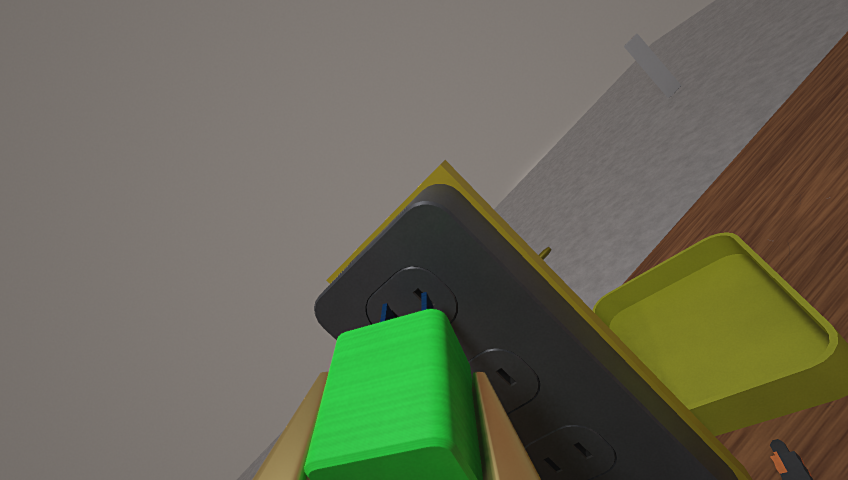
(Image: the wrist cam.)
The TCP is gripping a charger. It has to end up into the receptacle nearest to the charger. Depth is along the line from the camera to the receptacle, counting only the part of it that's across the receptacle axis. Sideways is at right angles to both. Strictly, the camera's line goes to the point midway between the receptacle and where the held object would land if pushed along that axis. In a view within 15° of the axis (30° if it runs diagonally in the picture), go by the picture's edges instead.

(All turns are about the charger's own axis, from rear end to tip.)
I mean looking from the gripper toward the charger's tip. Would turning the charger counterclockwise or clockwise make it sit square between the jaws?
Clockwise
